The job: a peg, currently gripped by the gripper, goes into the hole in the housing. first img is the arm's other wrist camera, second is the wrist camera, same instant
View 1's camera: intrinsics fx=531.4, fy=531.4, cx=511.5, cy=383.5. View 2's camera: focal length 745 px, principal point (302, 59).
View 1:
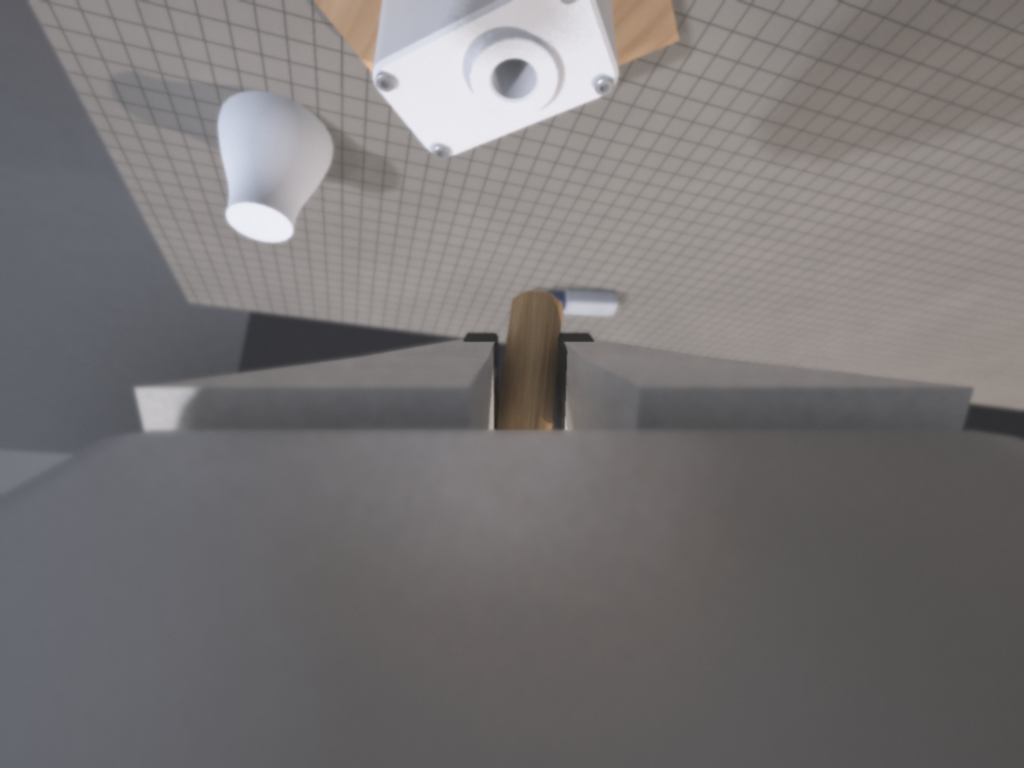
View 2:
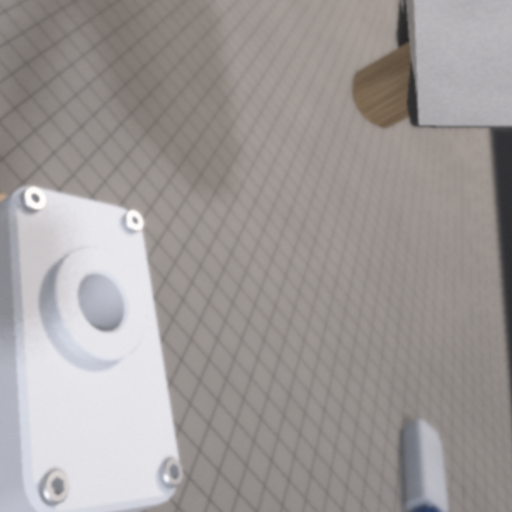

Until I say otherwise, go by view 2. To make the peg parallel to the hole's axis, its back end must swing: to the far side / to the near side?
Far side
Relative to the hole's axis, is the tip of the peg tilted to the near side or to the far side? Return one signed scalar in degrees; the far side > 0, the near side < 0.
6
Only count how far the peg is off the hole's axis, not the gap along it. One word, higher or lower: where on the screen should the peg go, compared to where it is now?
lower
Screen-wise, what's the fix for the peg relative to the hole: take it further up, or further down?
Take it further down on the screen.
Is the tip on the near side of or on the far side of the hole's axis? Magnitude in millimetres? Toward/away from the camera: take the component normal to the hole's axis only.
2 mm to the far side
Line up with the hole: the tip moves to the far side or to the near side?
Near side
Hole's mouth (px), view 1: (514, 81)
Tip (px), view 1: (537, 299)
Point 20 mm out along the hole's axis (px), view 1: (514, 128)
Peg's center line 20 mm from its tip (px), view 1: (529, 370)
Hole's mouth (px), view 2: (103, 300)
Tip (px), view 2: (365, 103)
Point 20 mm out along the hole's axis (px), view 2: (161, 266)
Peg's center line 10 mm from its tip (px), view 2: (405, 81)
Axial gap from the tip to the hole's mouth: 83 mm
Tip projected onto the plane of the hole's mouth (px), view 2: (93, 270)
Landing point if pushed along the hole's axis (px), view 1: (533, 66)
